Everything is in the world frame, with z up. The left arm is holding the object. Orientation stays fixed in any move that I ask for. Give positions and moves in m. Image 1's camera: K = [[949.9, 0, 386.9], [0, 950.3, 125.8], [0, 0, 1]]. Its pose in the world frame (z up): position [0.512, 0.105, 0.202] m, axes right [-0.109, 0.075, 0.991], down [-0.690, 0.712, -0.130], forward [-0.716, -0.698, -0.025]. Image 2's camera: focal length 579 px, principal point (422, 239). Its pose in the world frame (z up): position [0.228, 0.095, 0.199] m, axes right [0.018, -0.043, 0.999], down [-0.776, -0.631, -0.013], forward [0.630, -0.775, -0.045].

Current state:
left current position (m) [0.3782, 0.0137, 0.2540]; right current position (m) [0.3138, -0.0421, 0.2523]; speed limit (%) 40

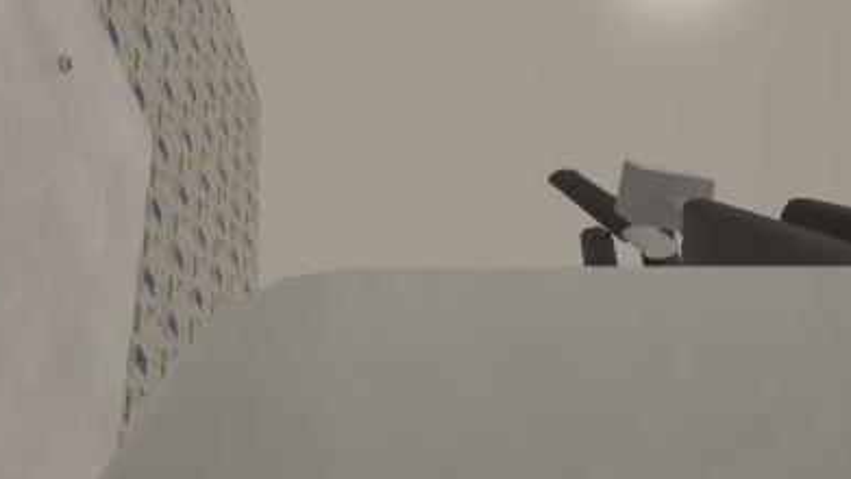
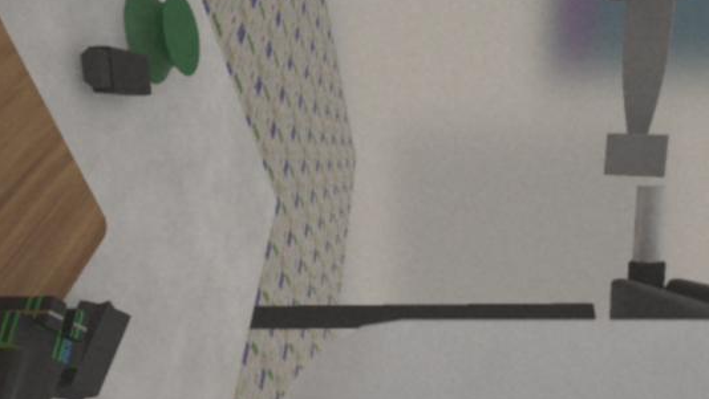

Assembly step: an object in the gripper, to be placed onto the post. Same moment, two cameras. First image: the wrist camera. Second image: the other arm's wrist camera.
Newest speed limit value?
40%
